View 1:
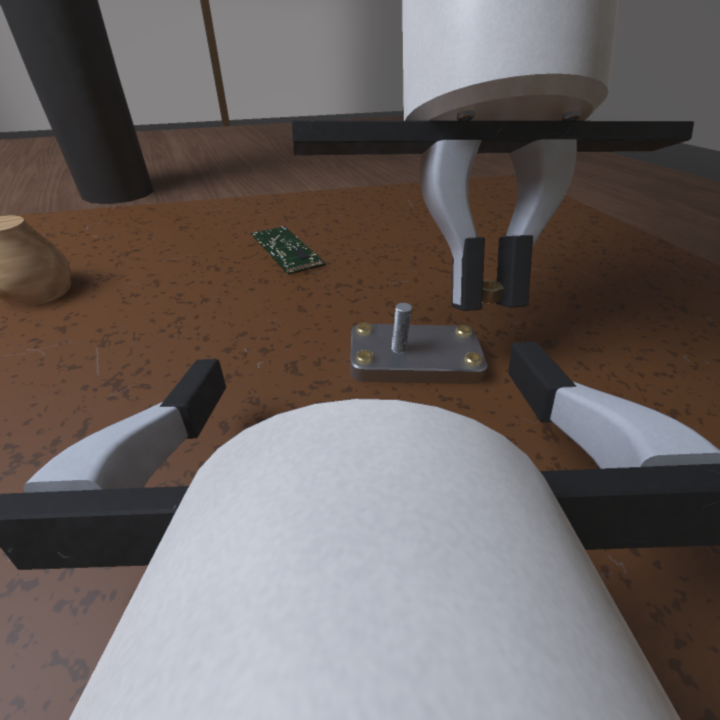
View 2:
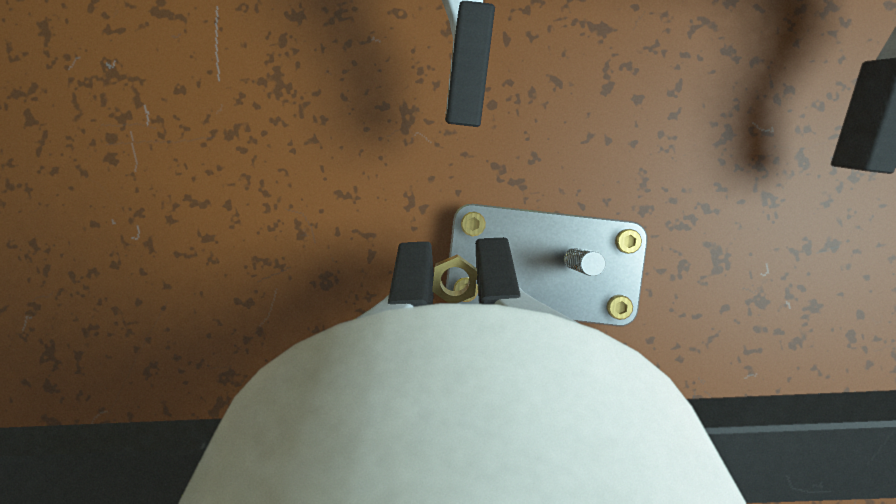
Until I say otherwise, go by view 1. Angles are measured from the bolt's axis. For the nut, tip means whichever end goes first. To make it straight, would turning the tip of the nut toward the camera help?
No

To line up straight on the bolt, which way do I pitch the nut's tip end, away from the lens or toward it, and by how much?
Away from the lens, 4°

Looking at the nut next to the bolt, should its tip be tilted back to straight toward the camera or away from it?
Its tip should be tilted back away from the camera.

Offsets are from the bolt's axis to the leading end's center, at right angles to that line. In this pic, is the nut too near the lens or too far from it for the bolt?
Too far

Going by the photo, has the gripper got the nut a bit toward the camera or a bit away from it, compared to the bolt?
A bit away from the camera, 15 mm.

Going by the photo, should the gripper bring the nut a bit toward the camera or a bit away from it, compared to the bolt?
A bit toward the camera, 15 mm.

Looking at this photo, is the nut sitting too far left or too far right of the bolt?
It's sitting too far right.

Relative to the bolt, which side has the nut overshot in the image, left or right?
Right

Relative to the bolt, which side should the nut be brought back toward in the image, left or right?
Left
